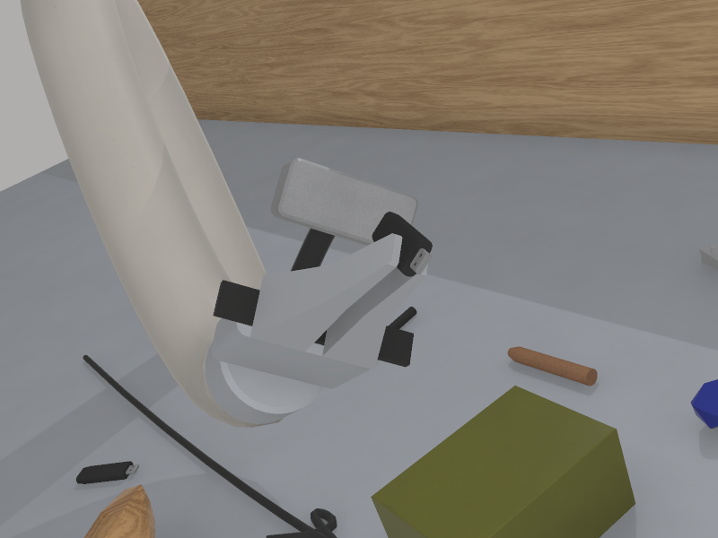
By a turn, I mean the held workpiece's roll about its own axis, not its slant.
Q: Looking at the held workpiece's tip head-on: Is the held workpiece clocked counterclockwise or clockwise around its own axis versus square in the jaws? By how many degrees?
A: Clockwise, 12°
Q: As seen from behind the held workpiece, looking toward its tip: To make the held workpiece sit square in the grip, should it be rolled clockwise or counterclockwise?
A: Clockwise
